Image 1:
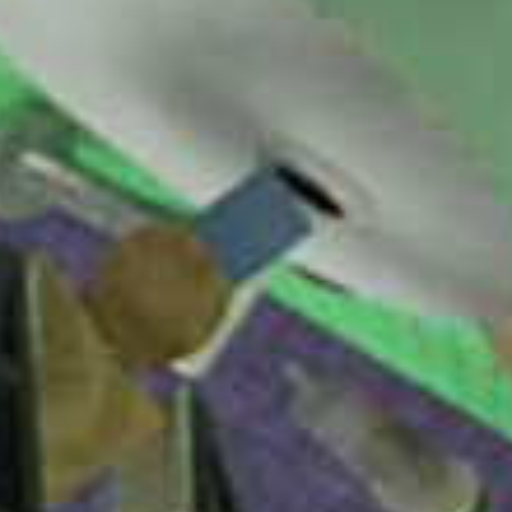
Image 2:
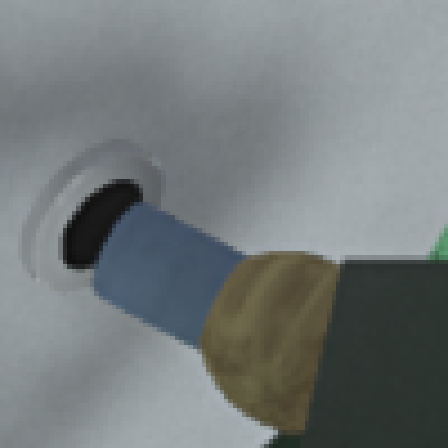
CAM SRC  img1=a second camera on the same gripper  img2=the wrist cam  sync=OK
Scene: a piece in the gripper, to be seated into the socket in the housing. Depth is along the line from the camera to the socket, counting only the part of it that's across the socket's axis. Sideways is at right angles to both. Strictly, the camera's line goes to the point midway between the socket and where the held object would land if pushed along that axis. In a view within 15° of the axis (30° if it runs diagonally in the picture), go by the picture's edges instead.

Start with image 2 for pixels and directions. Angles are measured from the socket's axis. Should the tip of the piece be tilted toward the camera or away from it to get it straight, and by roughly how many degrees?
Away from the camera, 16°

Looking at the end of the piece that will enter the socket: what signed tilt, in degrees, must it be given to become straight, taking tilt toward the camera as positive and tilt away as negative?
-16°

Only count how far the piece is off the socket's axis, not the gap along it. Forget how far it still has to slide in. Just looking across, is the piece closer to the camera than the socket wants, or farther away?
farther away

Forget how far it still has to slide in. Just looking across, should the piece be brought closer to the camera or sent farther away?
closer

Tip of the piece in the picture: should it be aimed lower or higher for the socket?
higher

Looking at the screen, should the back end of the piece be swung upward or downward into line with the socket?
downward

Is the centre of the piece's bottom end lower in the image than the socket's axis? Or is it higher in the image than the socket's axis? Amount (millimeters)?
0 mm
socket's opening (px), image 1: (307, 191)
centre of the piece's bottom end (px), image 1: (289, 198)
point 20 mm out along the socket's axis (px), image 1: (189, 358)
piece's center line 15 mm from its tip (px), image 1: (163, 290)
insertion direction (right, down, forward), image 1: [0.58, -0.80, 0.13]
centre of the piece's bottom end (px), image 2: (119, 248)
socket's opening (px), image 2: (102, 225)
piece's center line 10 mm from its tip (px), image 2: (231, 307)
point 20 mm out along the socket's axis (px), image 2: (278, 377)
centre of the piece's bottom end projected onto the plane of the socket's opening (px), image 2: (104, 235)
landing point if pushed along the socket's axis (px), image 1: (300, 183)

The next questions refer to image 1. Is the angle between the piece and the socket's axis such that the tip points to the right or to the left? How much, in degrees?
18° right
